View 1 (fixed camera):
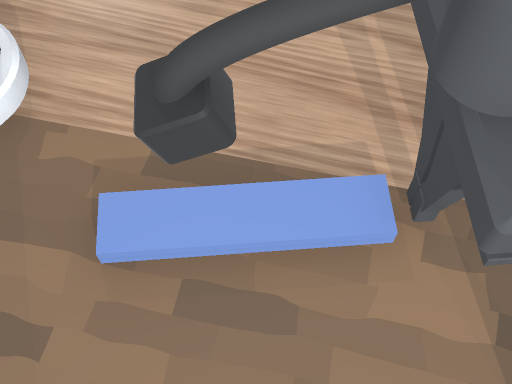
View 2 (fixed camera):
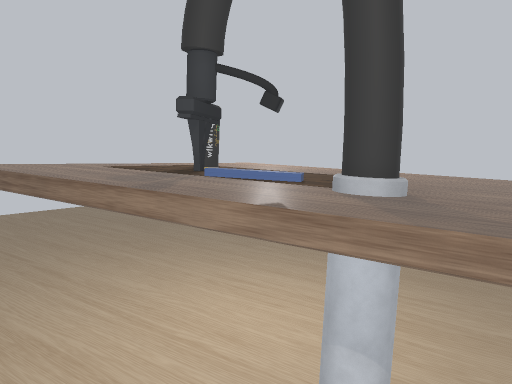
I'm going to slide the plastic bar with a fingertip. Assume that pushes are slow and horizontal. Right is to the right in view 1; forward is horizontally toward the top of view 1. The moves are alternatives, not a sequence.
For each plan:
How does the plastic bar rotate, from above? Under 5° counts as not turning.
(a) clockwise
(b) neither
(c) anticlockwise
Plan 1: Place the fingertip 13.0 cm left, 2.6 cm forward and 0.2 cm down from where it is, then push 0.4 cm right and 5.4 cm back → c
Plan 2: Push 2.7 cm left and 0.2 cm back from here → b
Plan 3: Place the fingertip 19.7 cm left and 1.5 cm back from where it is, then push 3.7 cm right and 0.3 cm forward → b
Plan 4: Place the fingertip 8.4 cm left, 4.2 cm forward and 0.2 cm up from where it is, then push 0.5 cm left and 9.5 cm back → a
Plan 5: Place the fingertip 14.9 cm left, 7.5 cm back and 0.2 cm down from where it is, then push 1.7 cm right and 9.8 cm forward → a
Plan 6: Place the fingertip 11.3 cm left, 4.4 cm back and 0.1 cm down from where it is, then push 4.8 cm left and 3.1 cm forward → a
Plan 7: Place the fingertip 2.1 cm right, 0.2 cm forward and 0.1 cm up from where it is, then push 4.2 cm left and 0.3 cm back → b
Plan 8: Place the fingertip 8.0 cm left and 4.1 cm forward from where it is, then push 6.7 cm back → a
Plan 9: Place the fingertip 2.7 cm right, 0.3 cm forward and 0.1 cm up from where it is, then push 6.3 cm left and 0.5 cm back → b
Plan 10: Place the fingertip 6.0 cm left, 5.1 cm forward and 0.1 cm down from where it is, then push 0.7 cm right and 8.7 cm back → a
